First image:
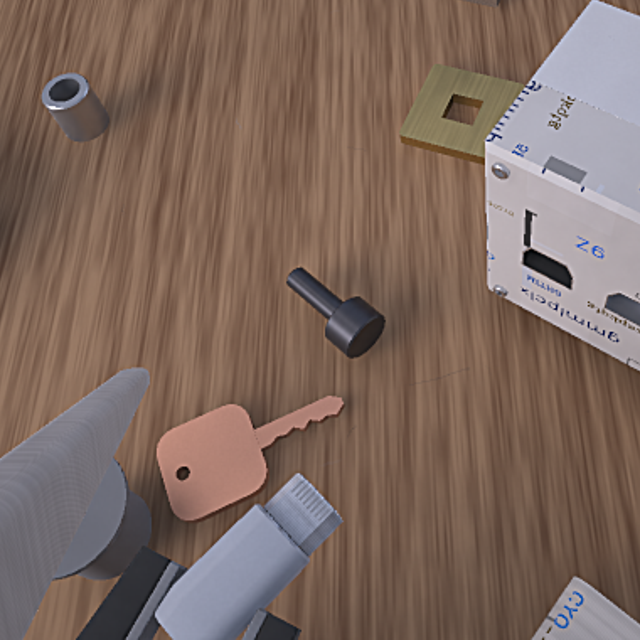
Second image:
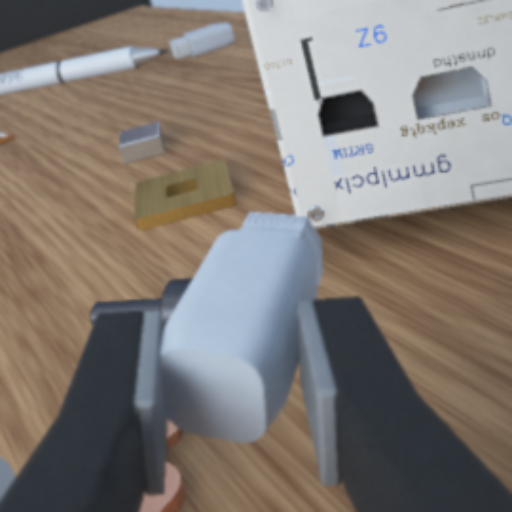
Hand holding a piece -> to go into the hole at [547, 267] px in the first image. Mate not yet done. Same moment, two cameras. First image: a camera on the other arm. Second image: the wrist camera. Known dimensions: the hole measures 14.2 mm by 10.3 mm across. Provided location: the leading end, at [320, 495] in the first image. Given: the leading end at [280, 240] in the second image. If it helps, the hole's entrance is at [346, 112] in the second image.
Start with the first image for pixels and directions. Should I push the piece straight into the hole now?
Not yet. Swing the piece's back end 10 deg right and 2 deg towards the camera, pivoting on its leading end. Roll it 10 deg counterclockwise, as seen from its back end. Shift the piece 13.4 mm right and 3.6 mm away from the camera. Then slide it straight in.
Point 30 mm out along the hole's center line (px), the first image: [485, 359]
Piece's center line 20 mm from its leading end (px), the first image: [249, 566]
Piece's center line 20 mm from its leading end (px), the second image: [249, 309]
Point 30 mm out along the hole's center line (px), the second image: [350, 156]
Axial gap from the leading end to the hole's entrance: 78.4 mm
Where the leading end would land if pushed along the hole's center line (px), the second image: [294, 96]
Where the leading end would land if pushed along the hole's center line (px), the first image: [507, 231]
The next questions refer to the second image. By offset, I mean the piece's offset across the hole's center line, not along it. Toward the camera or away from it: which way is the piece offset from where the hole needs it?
Toward
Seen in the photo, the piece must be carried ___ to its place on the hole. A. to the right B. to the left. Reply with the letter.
A
